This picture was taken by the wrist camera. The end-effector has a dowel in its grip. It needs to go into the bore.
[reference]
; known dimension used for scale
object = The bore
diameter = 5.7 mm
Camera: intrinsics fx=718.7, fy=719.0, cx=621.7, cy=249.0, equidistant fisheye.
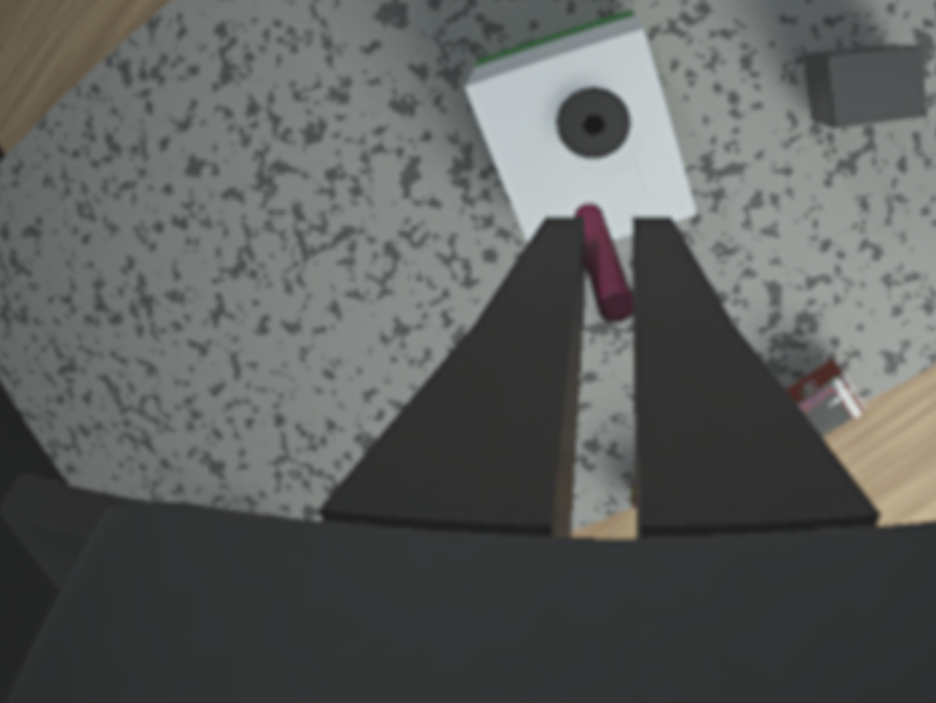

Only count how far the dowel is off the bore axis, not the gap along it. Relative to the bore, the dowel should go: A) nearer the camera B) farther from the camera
B
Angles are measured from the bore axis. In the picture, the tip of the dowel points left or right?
left
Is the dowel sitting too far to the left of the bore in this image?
Yes
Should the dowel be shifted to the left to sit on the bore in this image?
No
